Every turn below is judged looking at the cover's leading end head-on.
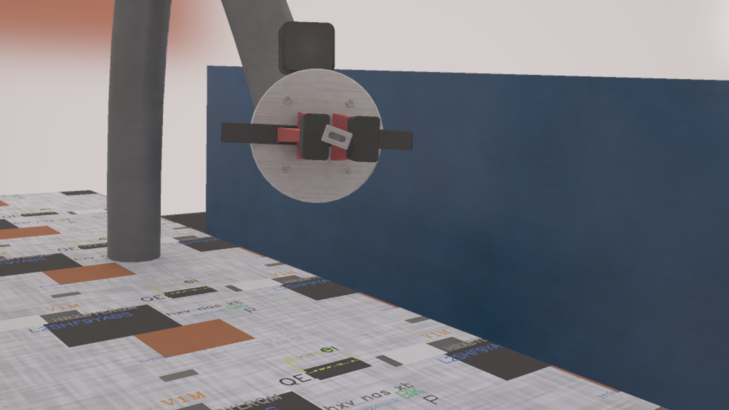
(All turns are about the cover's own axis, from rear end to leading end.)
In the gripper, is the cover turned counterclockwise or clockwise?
clockwise
